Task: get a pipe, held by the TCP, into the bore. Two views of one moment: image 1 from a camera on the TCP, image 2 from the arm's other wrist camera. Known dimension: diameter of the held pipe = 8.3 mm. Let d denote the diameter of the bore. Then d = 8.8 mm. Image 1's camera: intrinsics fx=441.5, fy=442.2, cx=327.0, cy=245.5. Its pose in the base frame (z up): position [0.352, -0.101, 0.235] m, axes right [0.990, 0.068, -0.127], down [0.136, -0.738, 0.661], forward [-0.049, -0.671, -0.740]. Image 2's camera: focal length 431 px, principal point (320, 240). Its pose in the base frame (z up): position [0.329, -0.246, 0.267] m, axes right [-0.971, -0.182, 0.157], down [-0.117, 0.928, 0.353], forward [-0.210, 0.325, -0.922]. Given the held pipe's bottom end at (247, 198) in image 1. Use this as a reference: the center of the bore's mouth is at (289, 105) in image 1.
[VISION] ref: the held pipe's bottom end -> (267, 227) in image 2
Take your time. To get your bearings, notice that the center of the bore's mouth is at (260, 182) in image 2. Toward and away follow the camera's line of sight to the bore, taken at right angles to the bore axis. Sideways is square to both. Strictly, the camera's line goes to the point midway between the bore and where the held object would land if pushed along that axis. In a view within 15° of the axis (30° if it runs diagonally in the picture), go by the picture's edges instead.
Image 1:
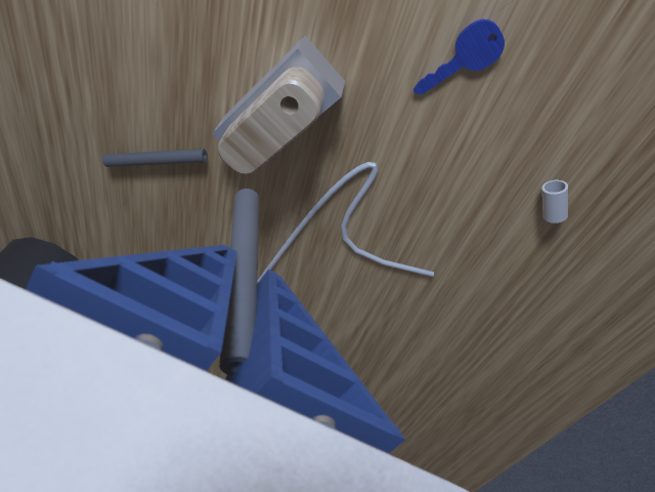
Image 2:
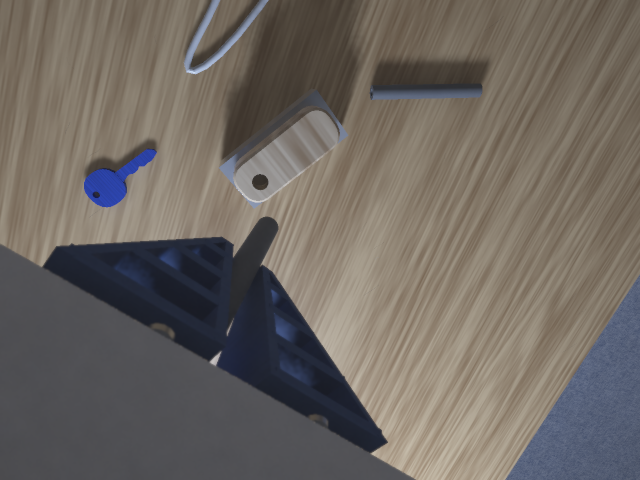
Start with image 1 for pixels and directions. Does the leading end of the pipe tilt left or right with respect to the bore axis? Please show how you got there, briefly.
Leading end at (247, 198)
50 mm back along its center line: (240, 306)
If it were straight, that would be at (197, 308)
The difference has a component of 38.2 px right
At about 3.84 px/mm, that's 38.2 / 3.84 = 9.9 mm
Its rear end leans asin(9.9 / 50) = 11° that way, so its leading end points left
=> Left
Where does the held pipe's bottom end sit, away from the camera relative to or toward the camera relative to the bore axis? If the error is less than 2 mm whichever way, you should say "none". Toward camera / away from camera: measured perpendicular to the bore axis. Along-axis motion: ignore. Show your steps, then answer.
Image 1: leading end at (247, 198), bore at (289, 105)
Image 2: leading end at (267, 227), bore at (260, 182)
Let g be the gap along the axis, d the offset away from image 1's camera, and s the offset to the right in image 1
s ≈ -0.2 mm
In image 1 it looks 34.6 mm out along the axis: 0.45 g + 0.89 d = 34.6
In image 2 it looks 16.8 mm out along the axis: 0.23 g - 0.78 d - 0.58 s = 16.8
Solving: g = 75.3 mm, d = 0.8 mm
=> none
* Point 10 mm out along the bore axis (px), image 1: (285, 114)
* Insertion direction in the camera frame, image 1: [0.13, -0.66, 0.74]
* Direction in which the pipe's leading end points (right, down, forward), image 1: [-0.11, -0.65, 0.75]
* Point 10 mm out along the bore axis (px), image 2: (260, 186)
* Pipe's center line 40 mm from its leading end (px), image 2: (240, 272)
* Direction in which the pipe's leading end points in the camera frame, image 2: [0.08, -0.35, 0.93]
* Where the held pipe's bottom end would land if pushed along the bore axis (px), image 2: (261, 181)
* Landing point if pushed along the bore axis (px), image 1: (288, 106)
